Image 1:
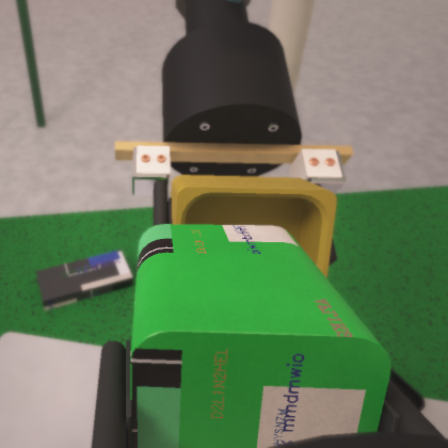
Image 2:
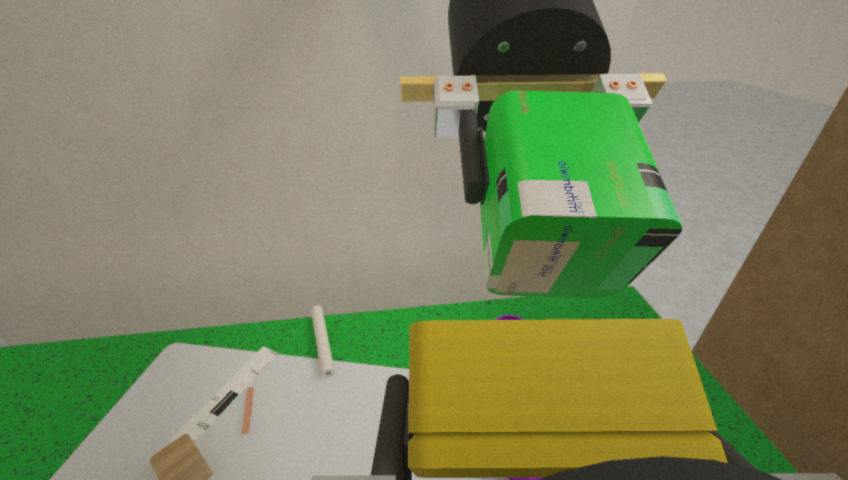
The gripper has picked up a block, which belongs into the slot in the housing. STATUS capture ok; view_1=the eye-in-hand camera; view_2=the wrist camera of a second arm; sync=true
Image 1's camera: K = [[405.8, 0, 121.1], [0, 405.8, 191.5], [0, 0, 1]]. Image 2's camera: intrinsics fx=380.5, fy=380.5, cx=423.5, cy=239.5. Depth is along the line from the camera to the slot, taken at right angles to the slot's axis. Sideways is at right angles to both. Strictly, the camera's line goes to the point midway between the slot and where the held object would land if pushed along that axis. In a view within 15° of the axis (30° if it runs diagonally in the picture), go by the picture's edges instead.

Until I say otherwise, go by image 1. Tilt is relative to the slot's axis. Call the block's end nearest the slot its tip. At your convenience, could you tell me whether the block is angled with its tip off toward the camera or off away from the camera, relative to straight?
Toward

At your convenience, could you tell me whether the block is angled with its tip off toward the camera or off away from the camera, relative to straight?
Toward

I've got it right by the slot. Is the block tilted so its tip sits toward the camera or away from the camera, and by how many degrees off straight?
Tip toward the camera, 4°

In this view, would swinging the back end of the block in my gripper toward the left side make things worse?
Yes

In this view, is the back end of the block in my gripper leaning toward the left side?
Yes

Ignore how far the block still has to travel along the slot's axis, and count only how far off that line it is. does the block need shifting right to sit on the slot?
yes
